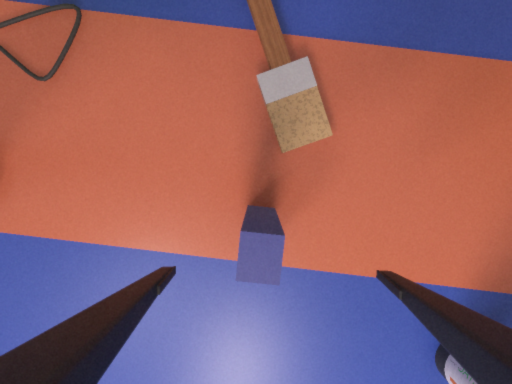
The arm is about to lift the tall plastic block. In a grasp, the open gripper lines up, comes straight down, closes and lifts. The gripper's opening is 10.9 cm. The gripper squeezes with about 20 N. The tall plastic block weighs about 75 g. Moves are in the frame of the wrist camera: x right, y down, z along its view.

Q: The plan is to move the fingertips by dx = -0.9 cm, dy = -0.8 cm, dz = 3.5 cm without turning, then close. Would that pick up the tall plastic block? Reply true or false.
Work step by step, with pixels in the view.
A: Open fingertips: (178, 243) and (341, 246)
Their height above the table: 8.2 cm
Way in: clear.
The fingers overlap it by 2.4 cm from their tips.
Width at the pads: 2.6 cm
Once gripped, the pads press on it about 5° from head-on.
Weight: about 75 g
Center of mass: (259, 235), 0.1 cm horizontally from the middle of where it's gripped
The pads can hold that.
Answer: true

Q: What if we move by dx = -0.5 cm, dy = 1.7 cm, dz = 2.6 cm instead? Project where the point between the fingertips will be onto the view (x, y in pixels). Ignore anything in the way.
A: (265, 287)

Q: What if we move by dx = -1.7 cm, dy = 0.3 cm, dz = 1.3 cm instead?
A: (246, 270)

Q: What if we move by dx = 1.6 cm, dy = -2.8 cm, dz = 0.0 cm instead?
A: (304, 220)

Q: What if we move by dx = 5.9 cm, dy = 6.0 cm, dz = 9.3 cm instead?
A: (335, 310)
